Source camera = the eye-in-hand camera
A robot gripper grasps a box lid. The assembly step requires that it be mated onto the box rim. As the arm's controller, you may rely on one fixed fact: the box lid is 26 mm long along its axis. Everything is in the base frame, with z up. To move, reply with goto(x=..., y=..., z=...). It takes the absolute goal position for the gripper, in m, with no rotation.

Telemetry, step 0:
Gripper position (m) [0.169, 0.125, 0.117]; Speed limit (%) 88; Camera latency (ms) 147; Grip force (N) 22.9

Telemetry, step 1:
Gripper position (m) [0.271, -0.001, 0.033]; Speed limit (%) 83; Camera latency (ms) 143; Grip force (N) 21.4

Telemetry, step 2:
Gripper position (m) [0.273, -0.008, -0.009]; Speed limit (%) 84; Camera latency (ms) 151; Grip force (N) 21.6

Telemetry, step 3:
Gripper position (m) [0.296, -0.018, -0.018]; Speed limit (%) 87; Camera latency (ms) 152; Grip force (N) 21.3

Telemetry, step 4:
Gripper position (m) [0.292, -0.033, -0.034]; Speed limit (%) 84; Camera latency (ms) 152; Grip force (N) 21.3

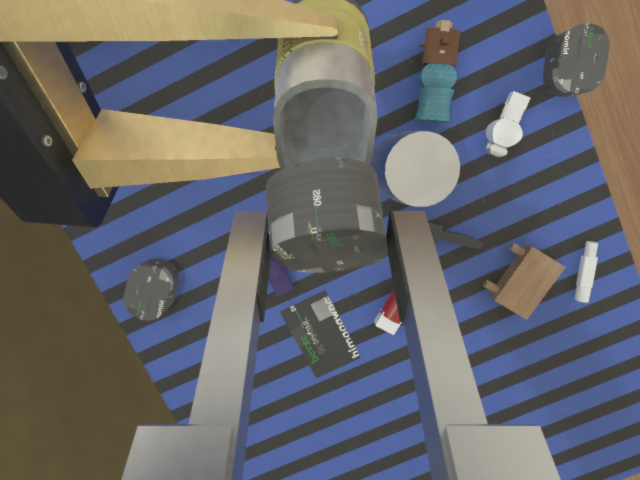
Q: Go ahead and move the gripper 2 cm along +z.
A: goto(x=0.292, y=-0.033, z=-0.014)
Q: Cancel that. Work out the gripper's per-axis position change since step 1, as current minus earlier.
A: [0.021, -0.032, -0.067]
